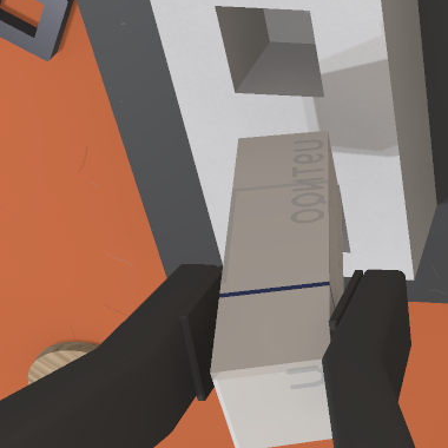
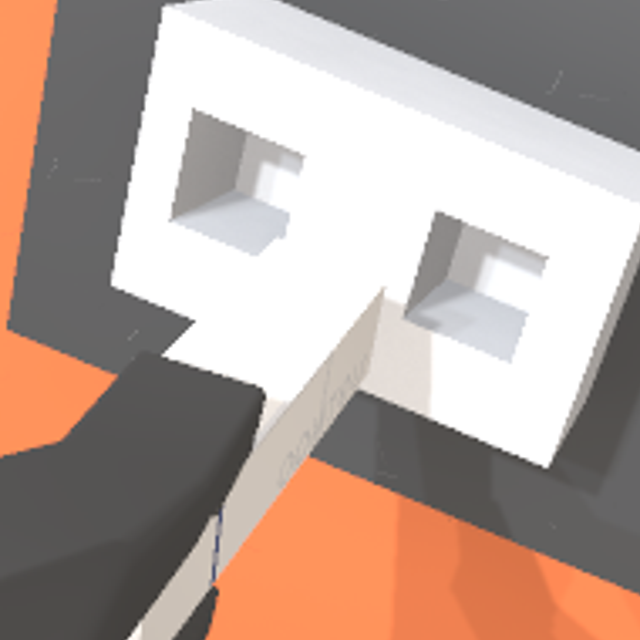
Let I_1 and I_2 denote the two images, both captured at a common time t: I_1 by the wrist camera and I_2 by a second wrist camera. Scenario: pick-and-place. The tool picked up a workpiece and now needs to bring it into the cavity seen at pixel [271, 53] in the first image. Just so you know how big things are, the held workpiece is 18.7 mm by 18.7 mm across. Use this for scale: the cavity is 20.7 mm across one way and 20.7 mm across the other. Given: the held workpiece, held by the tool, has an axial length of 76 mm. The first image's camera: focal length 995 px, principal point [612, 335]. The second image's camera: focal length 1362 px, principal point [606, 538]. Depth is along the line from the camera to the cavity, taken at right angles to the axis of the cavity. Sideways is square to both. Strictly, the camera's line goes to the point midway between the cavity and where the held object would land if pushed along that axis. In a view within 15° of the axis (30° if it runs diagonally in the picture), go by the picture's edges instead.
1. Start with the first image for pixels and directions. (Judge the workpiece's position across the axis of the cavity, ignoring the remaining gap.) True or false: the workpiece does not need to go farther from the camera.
True
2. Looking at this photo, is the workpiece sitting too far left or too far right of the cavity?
It's sitting too far right.
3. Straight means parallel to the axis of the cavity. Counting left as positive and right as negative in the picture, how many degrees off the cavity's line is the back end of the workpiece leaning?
-12°
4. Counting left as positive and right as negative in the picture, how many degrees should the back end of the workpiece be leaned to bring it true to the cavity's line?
12°
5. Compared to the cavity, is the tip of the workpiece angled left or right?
Left.
